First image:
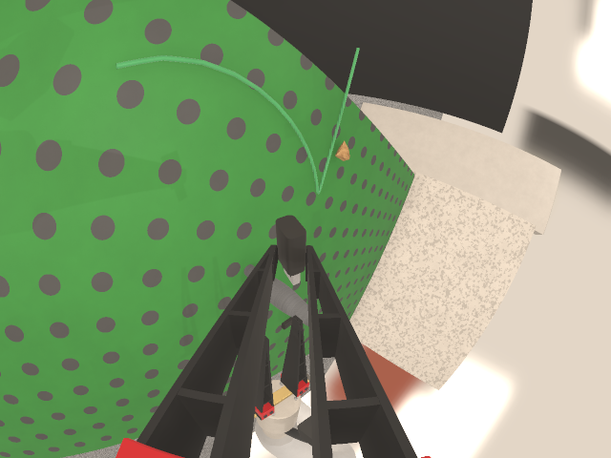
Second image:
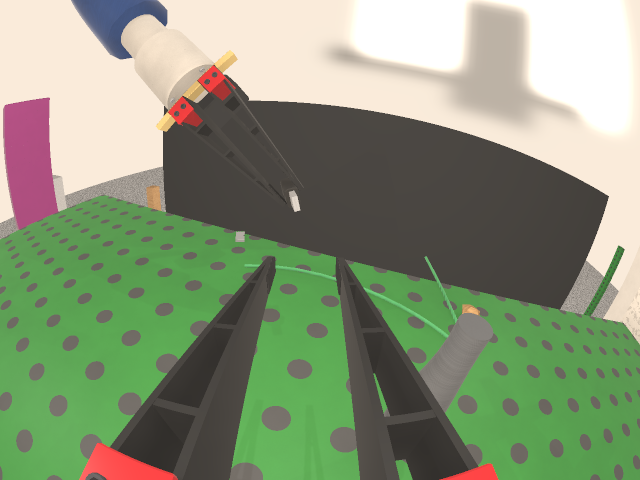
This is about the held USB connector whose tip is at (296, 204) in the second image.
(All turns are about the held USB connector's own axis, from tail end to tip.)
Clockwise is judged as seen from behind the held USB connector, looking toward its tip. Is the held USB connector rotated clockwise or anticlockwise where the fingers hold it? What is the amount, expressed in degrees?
Anticlockwise, 29.4°
